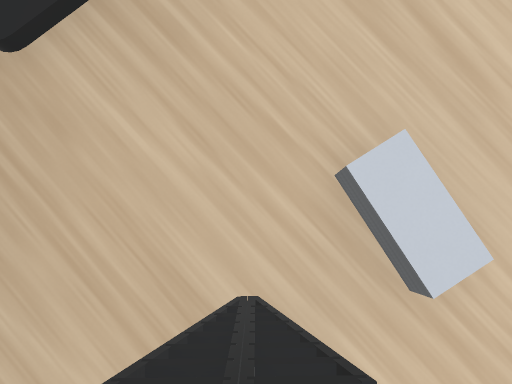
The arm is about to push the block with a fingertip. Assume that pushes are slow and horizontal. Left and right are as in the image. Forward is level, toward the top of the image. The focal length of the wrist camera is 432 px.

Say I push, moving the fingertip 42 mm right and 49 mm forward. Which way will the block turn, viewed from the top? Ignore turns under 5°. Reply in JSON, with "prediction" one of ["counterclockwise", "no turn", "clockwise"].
{"prediction": "clockwise"}

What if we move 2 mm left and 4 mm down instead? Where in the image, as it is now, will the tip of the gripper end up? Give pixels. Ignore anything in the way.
(241, 316)

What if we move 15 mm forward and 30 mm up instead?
(245, 275)

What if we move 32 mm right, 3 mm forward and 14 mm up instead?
(370, 315)
